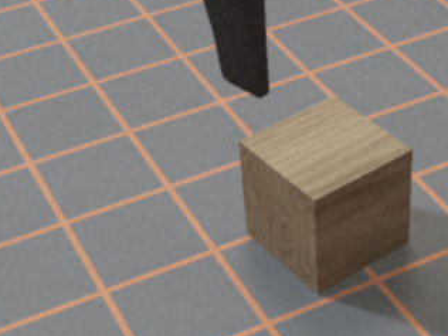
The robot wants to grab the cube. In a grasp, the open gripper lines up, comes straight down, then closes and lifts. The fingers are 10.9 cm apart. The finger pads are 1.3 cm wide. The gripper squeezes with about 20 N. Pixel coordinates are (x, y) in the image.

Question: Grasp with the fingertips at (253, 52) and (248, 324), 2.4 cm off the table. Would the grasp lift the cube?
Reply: No.
